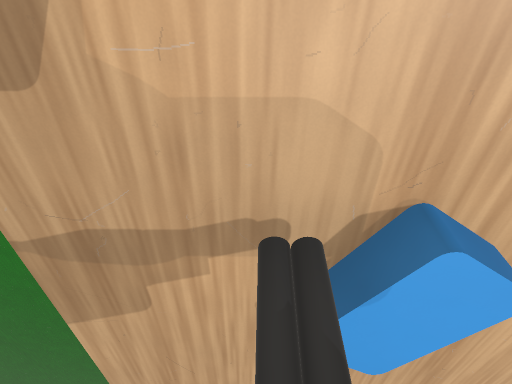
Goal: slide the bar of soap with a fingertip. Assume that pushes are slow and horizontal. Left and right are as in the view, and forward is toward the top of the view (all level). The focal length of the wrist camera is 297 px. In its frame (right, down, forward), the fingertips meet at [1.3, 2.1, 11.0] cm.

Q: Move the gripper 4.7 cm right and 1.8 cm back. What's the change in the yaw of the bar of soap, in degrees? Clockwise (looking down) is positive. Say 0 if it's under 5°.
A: 27

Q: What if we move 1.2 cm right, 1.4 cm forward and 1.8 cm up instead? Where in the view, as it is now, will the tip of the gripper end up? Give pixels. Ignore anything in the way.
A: [337, 263]

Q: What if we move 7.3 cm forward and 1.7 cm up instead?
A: [325, 40]
